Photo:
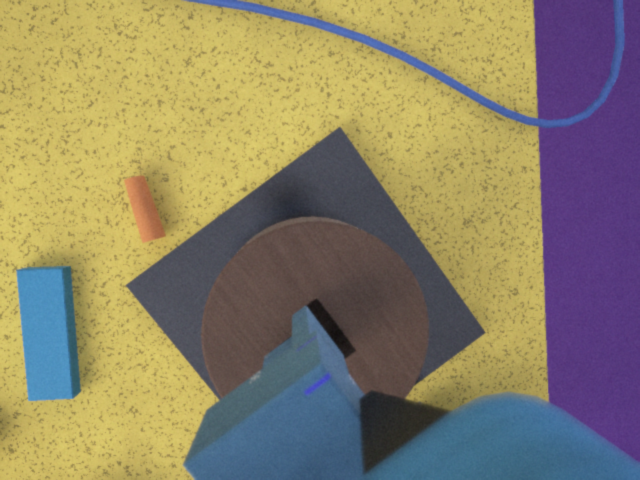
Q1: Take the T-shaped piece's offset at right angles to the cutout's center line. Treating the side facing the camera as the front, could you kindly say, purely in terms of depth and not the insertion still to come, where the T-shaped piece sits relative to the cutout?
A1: In front of it

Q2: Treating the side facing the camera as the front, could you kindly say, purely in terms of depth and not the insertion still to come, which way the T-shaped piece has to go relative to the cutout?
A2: Toward the back

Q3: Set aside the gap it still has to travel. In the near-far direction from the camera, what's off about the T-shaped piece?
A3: It's too near the camera.

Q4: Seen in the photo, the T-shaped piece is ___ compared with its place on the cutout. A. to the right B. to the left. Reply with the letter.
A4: B
